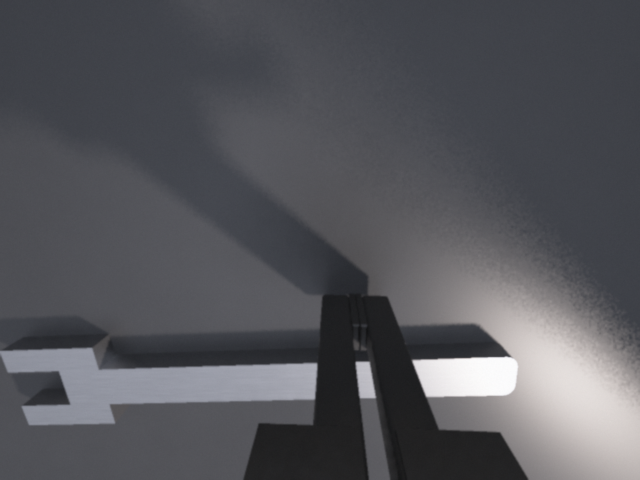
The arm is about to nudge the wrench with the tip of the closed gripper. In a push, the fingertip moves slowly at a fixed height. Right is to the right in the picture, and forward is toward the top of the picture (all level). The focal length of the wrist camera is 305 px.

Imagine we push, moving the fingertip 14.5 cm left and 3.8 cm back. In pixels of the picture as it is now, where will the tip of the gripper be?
(35, 372)

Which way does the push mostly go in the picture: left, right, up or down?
left

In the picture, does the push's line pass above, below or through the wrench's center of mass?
Above it

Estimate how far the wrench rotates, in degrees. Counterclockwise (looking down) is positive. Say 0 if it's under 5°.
10

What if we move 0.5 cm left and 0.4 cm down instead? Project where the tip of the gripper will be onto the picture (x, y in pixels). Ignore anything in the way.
(341, 299)
